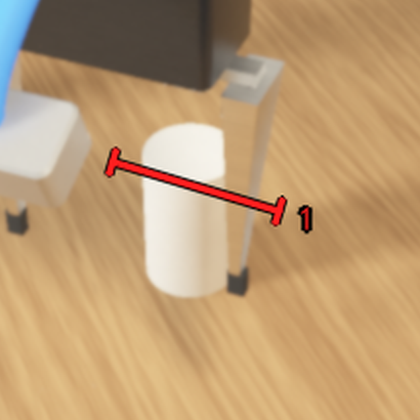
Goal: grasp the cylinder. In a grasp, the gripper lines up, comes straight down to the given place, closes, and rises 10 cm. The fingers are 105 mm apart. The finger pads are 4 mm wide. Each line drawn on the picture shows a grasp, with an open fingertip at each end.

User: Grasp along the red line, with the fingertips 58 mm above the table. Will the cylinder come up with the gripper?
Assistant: Yes
